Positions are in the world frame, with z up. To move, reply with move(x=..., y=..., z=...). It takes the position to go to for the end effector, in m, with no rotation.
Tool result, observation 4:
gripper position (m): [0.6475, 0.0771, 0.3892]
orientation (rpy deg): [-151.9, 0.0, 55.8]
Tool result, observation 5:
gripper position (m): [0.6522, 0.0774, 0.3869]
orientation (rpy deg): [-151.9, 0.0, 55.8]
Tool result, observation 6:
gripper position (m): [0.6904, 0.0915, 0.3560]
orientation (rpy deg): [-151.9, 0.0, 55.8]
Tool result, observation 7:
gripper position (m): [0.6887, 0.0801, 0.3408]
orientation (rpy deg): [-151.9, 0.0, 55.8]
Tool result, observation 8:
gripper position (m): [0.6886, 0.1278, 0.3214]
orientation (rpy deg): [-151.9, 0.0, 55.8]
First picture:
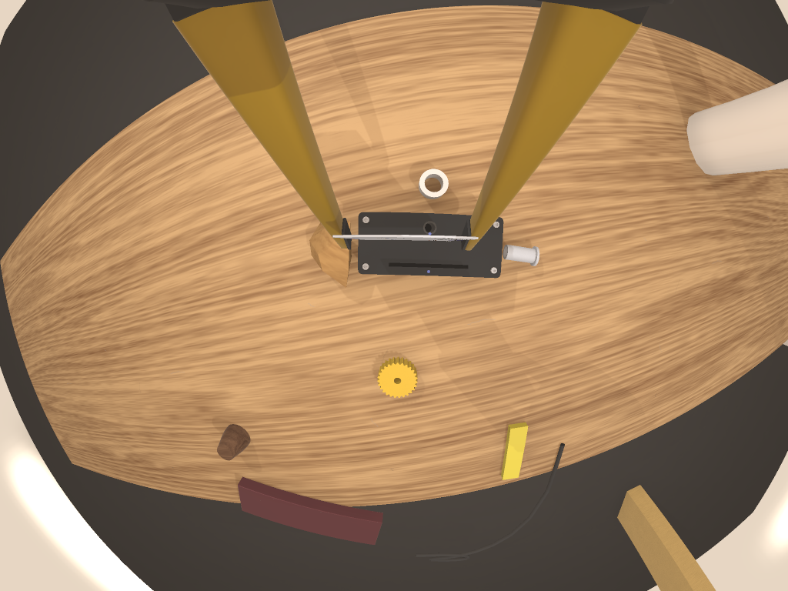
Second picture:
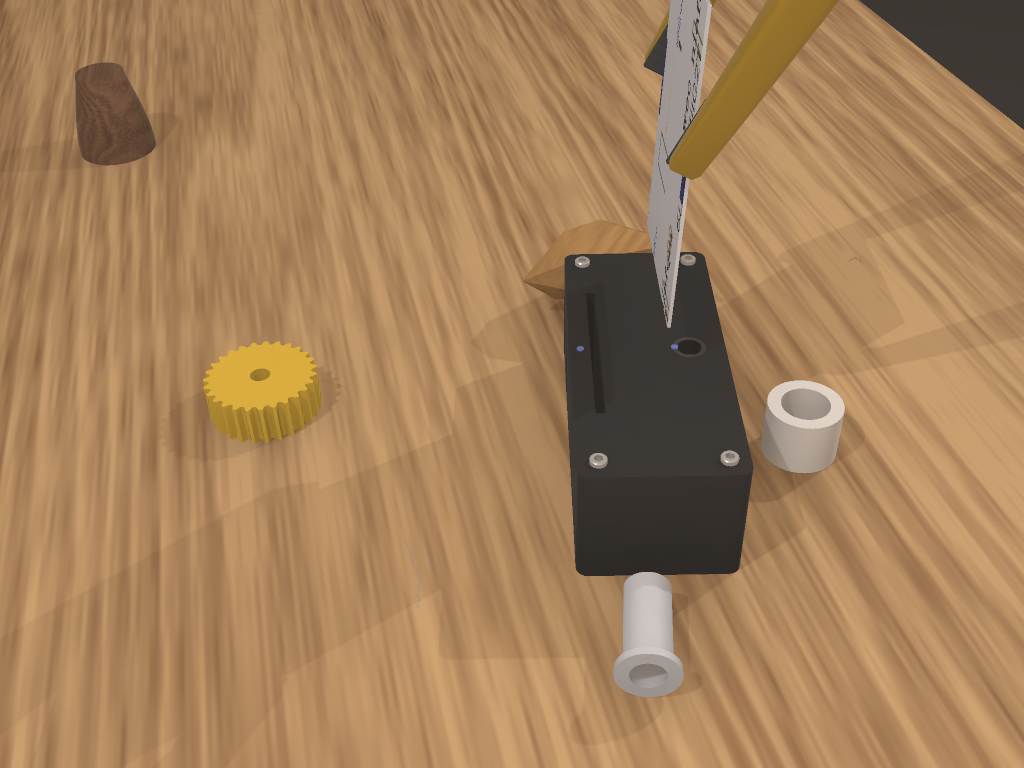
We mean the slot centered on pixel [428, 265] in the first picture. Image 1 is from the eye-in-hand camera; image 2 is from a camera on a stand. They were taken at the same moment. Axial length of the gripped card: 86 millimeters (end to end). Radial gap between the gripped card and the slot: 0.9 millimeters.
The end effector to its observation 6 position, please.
move(x=0.6904, y=0.0915, z=0.3560)
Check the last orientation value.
[-151.9, 0.0, 55.8]
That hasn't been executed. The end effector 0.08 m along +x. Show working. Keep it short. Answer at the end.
Now at [0.6886, 0.1278, 0.3214]
Move by [0.0800, 0.0000, 0.0000]
x: 0.6886 + 0.0800 = 0.7686
y: 0.1278 + 0.0000 = 0.1278
z: 0.3214 + 0.0000 = 0.3214
So: move(x=0.7686, y=0.1278, z=0.3214)
